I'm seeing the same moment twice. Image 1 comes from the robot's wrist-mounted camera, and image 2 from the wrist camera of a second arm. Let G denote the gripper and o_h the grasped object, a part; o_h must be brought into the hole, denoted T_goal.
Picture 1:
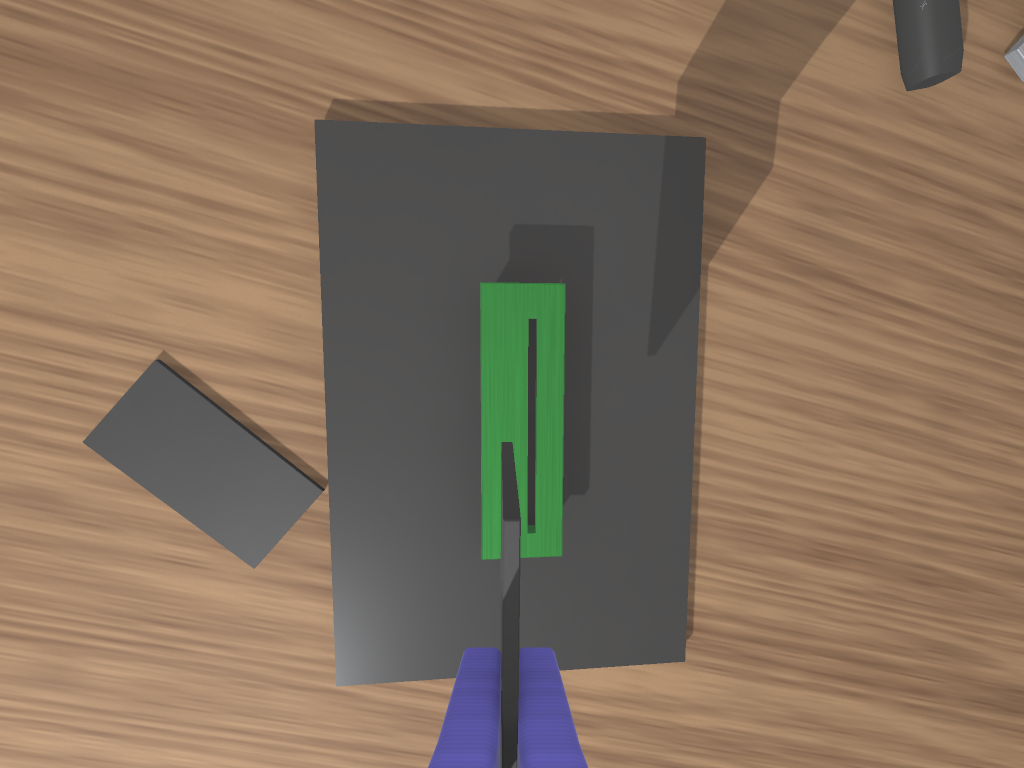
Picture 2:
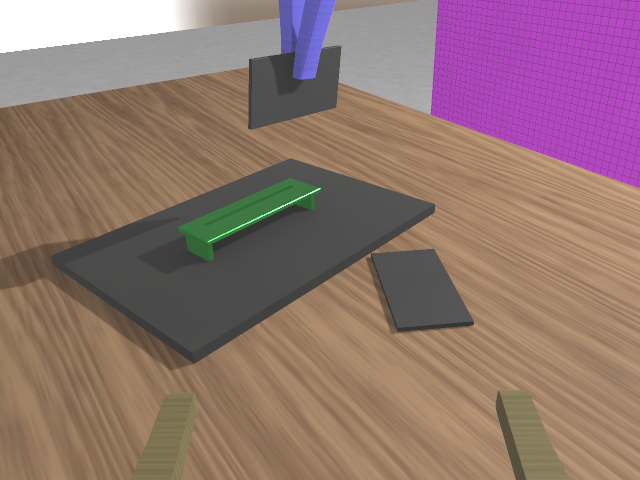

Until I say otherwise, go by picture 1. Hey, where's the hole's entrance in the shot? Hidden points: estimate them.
(532, 428)
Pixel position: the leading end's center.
(505, 593)
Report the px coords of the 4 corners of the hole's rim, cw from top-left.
(528, 319), (537, 319), (535, 532), (527, 532)
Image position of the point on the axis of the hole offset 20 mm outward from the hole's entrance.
(542, 442)
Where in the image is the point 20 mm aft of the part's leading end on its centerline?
(507, 663)
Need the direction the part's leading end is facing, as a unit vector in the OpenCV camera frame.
[-0.03, -0.16, 0.99]
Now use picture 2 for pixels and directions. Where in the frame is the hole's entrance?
(251, 204)
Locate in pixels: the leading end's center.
(295, 117)
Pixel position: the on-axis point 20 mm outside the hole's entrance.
(248, 171)
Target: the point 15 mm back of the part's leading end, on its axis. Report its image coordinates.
(296, 90)
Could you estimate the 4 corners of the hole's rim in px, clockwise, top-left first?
(203, 224), (290, 185), (293, 186), (206, 225)
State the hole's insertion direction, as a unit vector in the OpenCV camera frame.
[0.03, 0.87, 0.48]
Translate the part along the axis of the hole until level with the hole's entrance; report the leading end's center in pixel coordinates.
(298, 195)
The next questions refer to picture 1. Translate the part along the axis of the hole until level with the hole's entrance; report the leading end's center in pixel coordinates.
(492, 512)
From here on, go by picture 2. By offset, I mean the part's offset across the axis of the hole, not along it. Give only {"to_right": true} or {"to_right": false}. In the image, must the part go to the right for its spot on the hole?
{"to_right": false}
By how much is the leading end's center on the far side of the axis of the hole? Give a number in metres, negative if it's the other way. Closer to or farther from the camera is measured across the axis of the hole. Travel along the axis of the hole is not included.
0.0087
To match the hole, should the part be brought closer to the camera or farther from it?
Closer
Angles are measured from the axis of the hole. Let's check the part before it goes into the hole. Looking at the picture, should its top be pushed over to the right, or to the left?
Left
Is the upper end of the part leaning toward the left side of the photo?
No
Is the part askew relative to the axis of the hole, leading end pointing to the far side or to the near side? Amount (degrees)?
0.6° to the far side
